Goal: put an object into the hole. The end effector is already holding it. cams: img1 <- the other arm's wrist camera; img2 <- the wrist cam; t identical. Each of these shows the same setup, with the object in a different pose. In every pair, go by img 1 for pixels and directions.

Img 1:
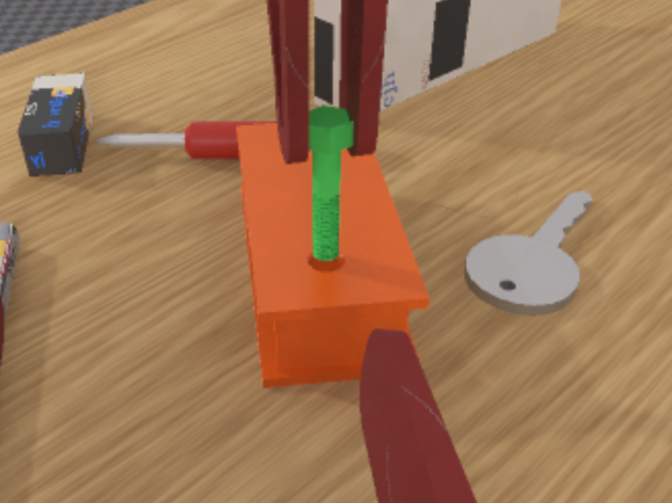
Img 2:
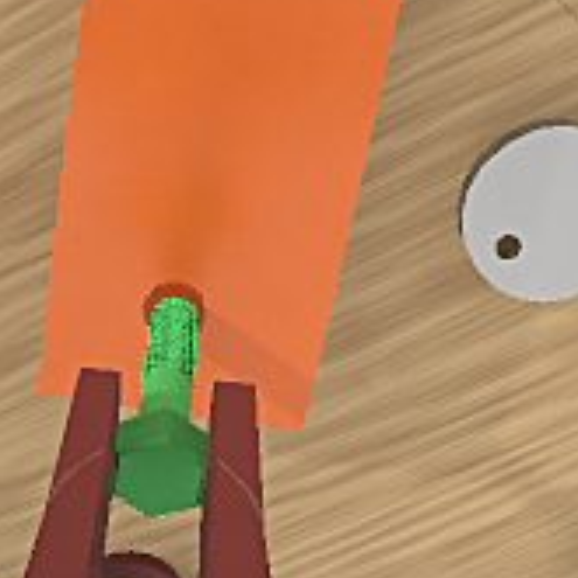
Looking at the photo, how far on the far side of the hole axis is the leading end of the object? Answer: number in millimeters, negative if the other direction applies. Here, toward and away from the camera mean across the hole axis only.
0.1

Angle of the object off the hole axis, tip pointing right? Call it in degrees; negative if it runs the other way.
0

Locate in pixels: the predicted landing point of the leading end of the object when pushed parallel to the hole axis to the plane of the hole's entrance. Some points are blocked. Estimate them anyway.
(325, 259)

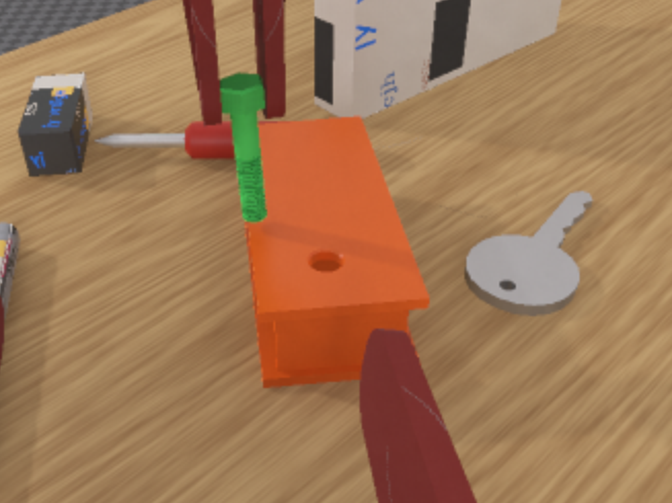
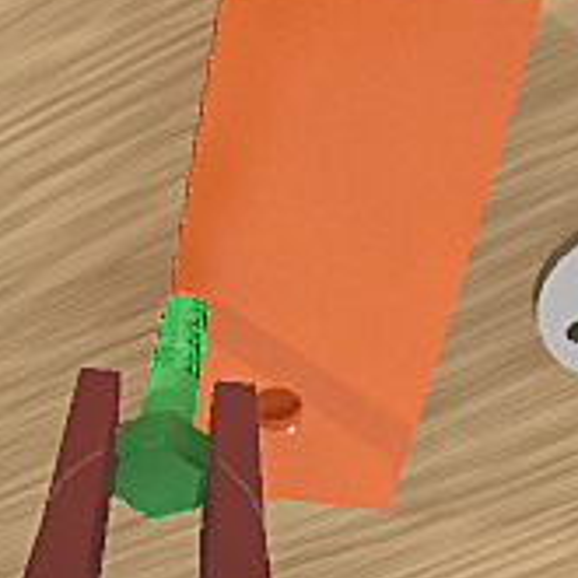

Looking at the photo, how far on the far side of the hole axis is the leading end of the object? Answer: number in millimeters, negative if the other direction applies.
13.7

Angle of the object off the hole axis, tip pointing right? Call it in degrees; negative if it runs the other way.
3

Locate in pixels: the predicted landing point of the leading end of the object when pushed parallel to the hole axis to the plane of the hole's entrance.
(255, 225)

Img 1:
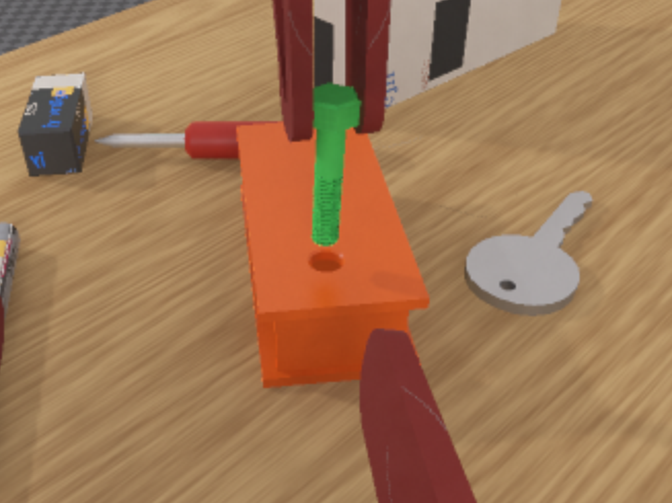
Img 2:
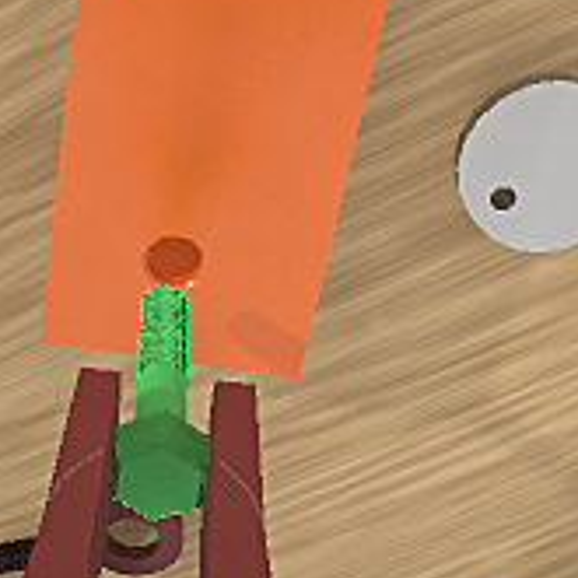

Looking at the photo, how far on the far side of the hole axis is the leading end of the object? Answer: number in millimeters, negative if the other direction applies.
-1.8

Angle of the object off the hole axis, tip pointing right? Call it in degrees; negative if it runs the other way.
-2

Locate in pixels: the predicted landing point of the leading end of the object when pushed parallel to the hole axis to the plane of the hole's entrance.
(324, 265)
